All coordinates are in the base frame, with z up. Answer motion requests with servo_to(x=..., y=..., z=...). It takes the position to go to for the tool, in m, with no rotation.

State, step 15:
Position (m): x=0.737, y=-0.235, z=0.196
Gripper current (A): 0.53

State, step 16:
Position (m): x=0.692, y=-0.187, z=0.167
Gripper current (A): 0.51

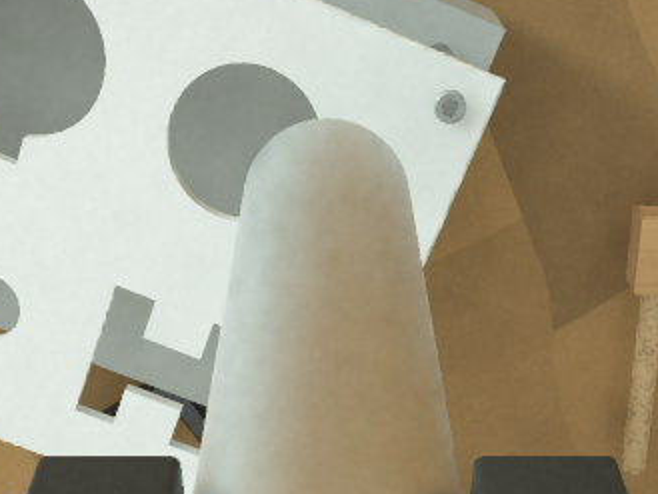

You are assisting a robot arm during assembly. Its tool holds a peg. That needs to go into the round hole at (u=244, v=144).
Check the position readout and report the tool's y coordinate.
-0.187
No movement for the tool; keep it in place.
servo_to(x=0.692, y=-0.187, z=0.167)
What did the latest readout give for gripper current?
0.51 A
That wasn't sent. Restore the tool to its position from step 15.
servo_to(x=0.737, y=-0.235, z=0.196)
